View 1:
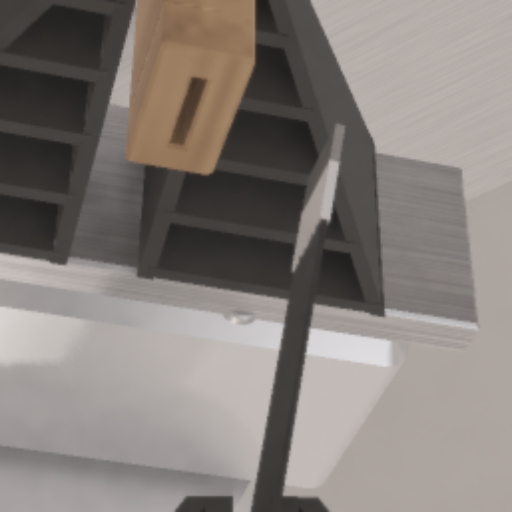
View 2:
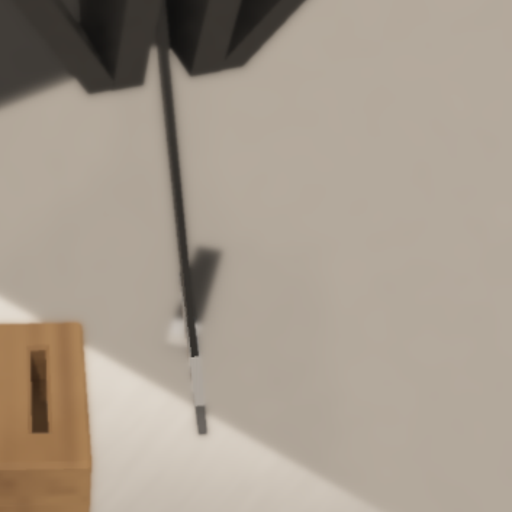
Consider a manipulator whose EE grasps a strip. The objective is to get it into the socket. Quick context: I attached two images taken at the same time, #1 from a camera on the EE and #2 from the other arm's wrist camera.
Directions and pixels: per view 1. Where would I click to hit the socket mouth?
(187, 114)
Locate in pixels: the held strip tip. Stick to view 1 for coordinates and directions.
(326, 153)
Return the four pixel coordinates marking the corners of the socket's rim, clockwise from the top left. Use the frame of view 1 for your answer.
(192, 79), (207, 81), (183, 148), (168, 145)
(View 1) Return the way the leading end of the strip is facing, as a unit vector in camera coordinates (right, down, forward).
[0.17, -0.70, 0.69]
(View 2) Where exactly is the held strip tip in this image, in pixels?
(196, 392)
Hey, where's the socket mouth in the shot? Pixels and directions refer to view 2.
(39, 387)
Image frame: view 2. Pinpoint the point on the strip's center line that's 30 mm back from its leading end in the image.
(167, 98)
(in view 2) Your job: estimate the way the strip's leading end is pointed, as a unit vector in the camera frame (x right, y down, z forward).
[0.18, 0.67, 0.72]
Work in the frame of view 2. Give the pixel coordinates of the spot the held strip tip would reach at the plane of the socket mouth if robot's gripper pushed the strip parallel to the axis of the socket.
(196, 396)
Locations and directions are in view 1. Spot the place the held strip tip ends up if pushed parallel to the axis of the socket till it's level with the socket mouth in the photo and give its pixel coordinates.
(326, 149)
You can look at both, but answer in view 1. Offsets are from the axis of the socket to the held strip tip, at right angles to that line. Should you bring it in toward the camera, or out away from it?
In toward the camera
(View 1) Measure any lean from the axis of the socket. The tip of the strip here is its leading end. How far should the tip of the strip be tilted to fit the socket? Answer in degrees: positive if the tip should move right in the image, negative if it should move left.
-9°
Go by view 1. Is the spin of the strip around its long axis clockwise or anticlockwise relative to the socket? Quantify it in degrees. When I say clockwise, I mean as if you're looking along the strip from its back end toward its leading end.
0°
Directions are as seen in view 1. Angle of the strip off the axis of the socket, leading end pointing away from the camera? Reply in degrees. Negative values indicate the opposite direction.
-1
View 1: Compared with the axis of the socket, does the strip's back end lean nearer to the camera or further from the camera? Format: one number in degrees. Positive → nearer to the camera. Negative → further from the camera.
-1
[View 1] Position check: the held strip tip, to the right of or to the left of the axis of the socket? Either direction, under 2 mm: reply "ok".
right
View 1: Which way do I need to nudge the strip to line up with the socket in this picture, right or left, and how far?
Left, 11.6 mm
